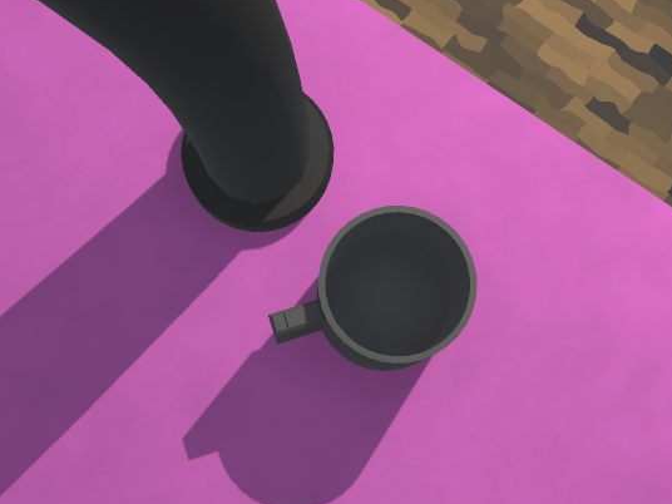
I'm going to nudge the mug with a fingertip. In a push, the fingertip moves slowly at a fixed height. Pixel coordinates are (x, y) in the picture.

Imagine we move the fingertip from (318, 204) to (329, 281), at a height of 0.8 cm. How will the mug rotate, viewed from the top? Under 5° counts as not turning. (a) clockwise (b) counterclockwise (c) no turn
b
